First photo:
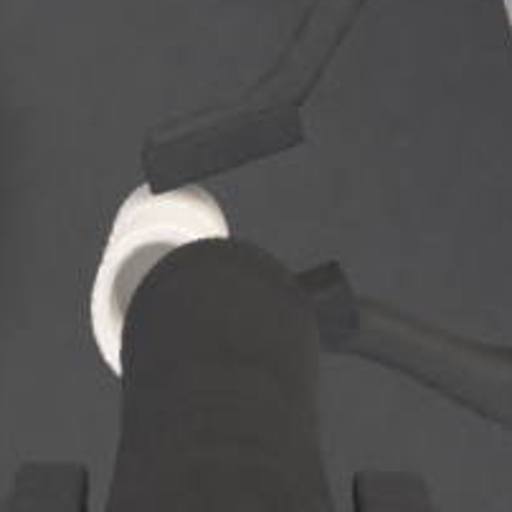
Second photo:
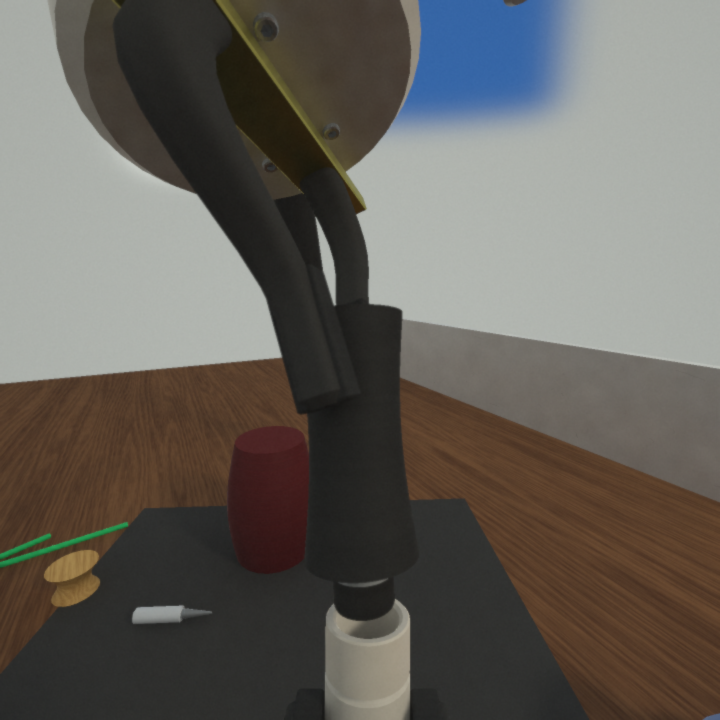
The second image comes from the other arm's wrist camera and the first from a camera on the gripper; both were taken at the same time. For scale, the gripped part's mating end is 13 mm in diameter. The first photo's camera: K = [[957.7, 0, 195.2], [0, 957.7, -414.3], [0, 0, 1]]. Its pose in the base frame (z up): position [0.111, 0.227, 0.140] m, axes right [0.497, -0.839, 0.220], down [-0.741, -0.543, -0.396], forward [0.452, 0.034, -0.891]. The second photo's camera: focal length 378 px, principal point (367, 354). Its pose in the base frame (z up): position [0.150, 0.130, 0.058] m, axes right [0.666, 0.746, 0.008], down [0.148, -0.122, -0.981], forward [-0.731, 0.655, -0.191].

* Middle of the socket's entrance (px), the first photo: (161, 307)
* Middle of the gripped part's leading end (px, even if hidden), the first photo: (220, 313)
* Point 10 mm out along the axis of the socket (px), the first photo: (157, 336)
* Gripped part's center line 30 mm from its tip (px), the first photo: (220, 450)
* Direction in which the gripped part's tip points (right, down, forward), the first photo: [0.03, 0.27, 0.96]
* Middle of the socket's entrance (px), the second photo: (367, 614)
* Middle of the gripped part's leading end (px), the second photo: (364, 603)
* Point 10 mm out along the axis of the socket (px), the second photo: (368, 570)
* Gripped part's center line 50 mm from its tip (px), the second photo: (351, 368)
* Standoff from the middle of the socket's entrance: 7.4 mm
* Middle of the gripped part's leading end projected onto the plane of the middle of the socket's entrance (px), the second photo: (364, 639)
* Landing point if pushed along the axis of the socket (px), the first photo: (219, 293)
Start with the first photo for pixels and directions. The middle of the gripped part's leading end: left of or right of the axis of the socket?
Right
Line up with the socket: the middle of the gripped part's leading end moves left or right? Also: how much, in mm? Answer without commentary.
Left, 7.9 mm
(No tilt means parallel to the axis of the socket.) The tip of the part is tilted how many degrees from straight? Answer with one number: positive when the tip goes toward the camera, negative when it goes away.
+4.2°
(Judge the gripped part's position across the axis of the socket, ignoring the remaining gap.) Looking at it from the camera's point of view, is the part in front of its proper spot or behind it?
front
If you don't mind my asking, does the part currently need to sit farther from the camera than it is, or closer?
farther
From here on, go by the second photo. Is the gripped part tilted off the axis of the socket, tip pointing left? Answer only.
No
